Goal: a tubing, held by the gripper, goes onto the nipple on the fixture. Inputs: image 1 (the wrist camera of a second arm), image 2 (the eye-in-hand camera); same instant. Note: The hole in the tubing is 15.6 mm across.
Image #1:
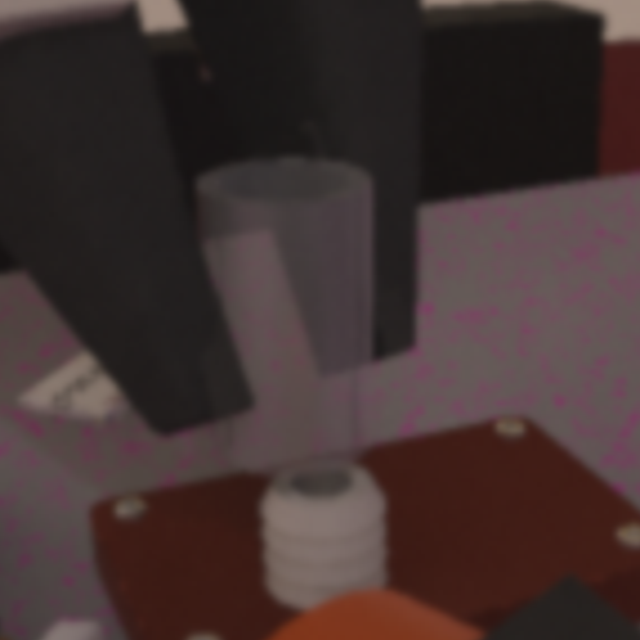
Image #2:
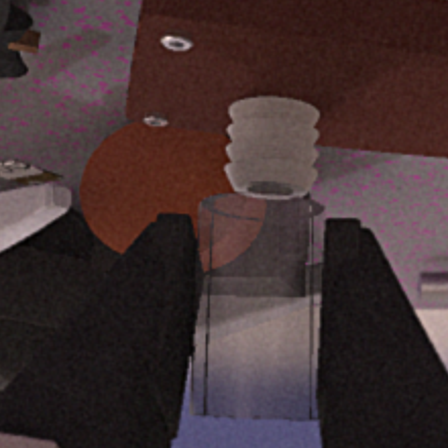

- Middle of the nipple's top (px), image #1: (322, 482)
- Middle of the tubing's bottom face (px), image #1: (292, 439)
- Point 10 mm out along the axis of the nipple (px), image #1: (320, 408)
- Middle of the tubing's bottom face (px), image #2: (262, 207)
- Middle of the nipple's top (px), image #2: (270, 190)
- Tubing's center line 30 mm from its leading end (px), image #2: (258, 402)
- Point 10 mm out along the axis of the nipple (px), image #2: (267, 251)
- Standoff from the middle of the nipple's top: 4.0 mm
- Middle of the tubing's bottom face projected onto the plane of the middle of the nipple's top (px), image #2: (264, 182)
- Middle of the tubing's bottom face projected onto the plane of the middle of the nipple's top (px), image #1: (293, 469)
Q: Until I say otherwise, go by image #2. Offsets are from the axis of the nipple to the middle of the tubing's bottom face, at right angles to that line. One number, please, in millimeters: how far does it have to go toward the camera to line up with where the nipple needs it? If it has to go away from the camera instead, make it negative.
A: -5.0 mm
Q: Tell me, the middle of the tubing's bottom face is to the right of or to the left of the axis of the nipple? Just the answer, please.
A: Left
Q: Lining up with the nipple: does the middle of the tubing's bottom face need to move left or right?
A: Right
